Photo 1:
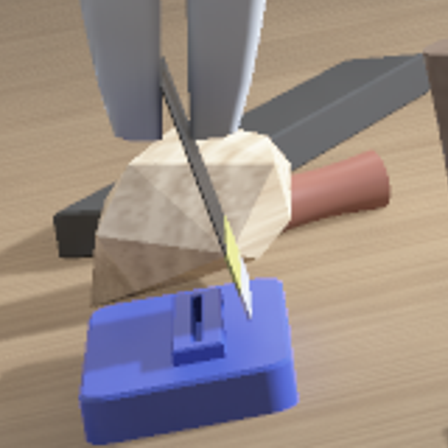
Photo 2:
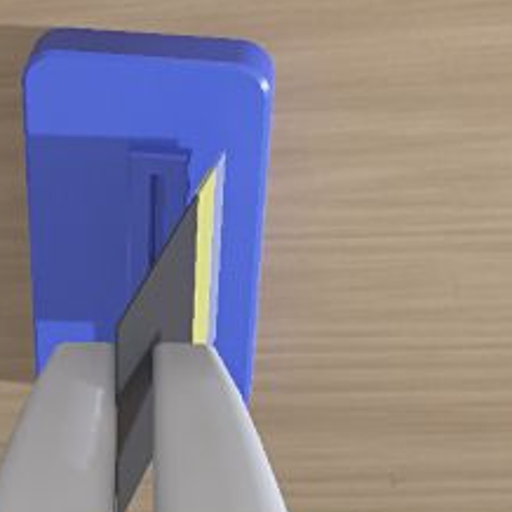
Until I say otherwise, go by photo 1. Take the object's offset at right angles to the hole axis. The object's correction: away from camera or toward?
Toward the camera.
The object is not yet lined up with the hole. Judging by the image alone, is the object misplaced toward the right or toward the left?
Toward the right
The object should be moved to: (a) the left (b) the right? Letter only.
a
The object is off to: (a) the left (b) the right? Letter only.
b
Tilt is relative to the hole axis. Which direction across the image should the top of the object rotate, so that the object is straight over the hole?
Right
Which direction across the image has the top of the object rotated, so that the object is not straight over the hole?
Left
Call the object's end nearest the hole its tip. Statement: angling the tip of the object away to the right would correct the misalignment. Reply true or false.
false
